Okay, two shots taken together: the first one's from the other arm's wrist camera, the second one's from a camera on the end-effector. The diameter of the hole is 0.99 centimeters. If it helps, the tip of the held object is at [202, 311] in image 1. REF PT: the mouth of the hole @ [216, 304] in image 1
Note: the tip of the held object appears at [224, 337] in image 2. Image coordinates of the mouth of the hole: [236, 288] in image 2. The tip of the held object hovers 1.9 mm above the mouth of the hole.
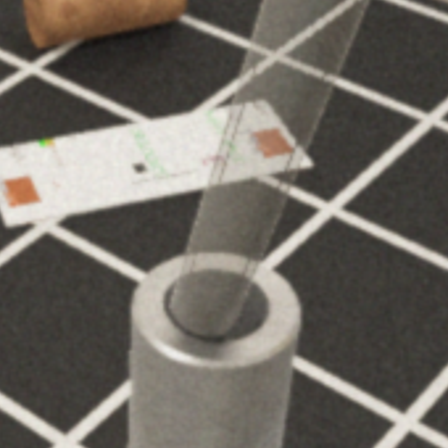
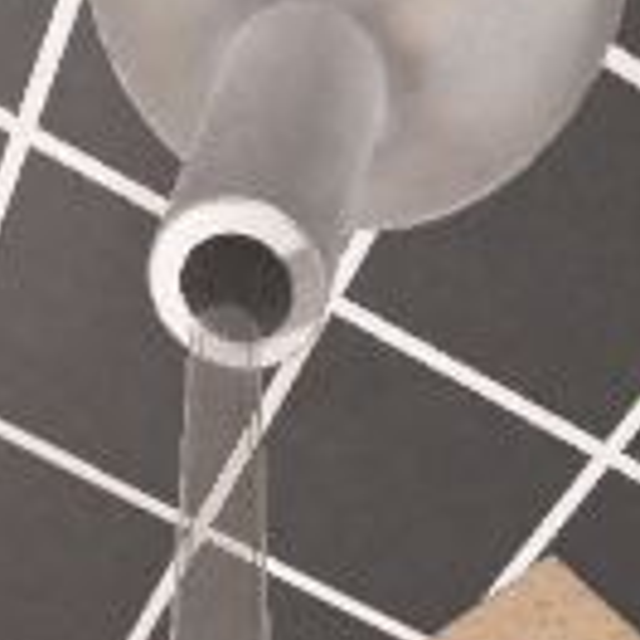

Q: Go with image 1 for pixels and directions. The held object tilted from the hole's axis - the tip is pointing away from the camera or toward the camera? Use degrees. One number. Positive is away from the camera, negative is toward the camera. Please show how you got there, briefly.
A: If it were straight, the held object would be seen about 47° from end-on
It's seen about 47° from end-on
Its back end leans 47 - 47 = 0°
Final answer: 0
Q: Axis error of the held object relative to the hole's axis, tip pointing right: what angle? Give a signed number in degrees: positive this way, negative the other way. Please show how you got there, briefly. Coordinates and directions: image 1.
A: Tip at [202, 311]
30 mm back along its center line: [304, 29]
If it were straight, that would be at [226, 15]
The difference has a component of 79.1 px right
At about 13.76 px/mm, that's 79.1 / 13.76 = 5.7 mm
Its back end leans asin(5.7 / 30) = 11° that way, so its tip points left
Final answer: -11
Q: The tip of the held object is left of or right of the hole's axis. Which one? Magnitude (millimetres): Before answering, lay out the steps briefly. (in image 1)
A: Tip at [202, 311], hole at [216, 304]
Gap along the axis ≈ 1.9 mm
Pushed straight in, it lands at [201, 326]
Its miss has a component of 12.6 px left
Scale that way ≈ 11.03 px/mm
Offset = 12.6 / 11.03 = 1.1 mm
Final answer: Left, 1.1 mm
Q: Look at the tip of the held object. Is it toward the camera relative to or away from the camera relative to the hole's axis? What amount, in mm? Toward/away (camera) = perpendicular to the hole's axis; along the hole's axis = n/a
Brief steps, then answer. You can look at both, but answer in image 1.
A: Image 1: tip at [202, 311], hole at [216, 304]
Image 2: tip at [224, 337], hole at [236, 288]
Let g be the gap along the axis, d the offset away from image 1's camera, and s the offset to the right in image 1
s ≈ -1.1 mm
In image 1 it looks -0.8 mm out along the axis: 0.73 g + 0.68 d = -0.8
In image 2 it looks 3.8 mm out along the axis: 0.56 g - 0.74 d - 0.36 s = 3.8
Solving: g = 1.9 mm, d = -3.2 mm
Final answer: Toward, 3.2 mm
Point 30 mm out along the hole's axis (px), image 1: [241, 16]
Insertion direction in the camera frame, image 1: [0.02, 0.74, 0.67]
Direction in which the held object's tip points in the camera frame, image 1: [-0.17, 0.70, 0.69]
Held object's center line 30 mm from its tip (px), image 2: [220, 574]
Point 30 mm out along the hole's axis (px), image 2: [157, 523]
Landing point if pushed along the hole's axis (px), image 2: [228, 323]
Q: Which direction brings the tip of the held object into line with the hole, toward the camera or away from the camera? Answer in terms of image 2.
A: Toward
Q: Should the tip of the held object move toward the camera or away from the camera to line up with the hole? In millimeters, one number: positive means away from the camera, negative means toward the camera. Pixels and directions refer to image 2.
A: -3.3
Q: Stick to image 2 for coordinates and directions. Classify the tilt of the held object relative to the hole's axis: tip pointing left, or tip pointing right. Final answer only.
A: Left
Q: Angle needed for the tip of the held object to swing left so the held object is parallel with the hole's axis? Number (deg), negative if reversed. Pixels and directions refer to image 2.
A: -10
